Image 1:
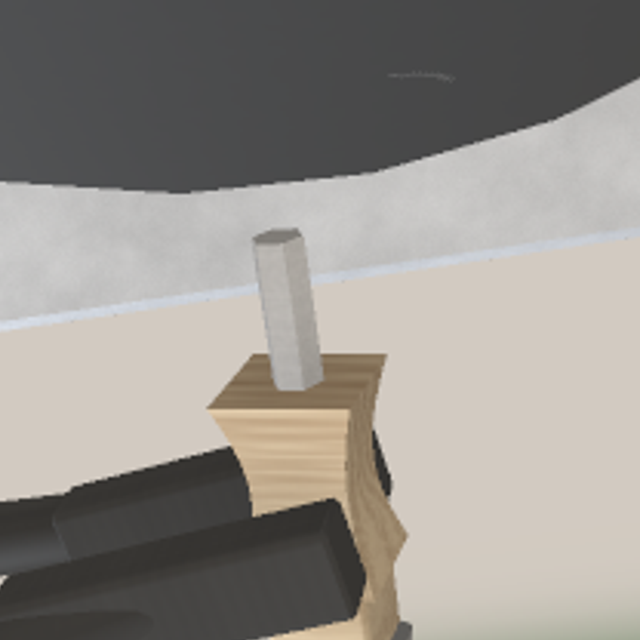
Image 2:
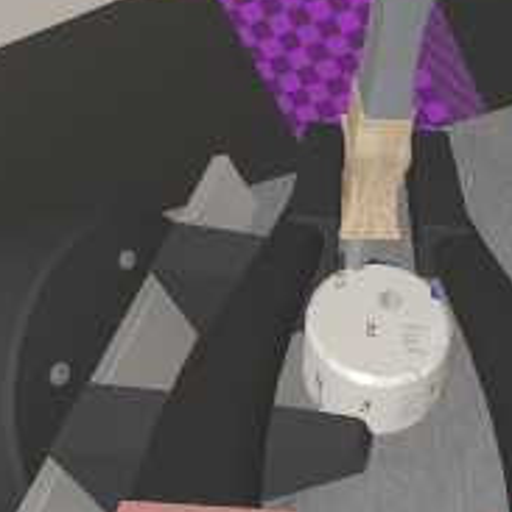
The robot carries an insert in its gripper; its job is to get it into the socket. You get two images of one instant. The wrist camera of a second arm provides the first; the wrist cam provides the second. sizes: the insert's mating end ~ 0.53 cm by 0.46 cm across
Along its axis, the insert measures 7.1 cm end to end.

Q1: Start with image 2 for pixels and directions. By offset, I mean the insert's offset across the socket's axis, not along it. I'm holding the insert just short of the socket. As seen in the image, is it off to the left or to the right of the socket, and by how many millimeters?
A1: To the left, 8.8 mm

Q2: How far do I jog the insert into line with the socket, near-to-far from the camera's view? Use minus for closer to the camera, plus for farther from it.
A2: +2.2 mm

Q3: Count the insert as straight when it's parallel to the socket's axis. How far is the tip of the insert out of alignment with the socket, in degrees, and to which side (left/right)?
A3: 2 degrees, left

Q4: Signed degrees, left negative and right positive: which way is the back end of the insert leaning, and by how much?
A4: +2°
